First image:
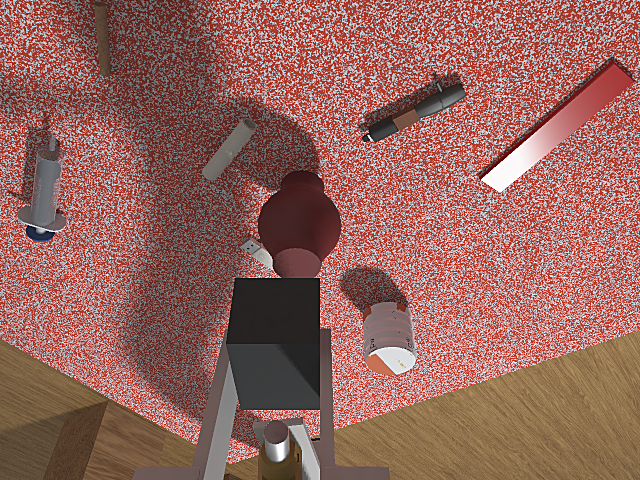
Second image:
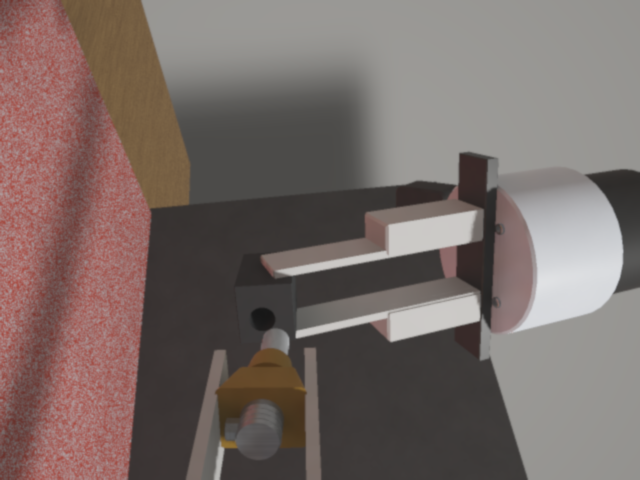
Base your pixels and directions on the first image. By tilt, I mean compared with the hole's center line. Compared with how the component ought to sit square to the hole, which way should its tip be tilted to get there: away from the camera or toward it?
Away from the camera

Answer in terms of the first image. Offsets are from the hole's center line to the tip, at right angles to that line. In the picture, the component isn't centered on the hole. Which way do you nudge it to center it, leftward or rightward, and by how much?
Rightward, 6 mm

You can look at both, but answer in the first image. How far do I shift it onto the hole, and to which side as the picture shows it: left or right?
6 mm to the right

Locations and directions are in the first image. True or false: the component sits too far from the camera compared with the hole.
False

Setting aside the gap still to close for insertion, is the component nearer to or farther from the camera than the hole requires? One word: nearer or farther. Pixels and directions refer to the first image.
nearer
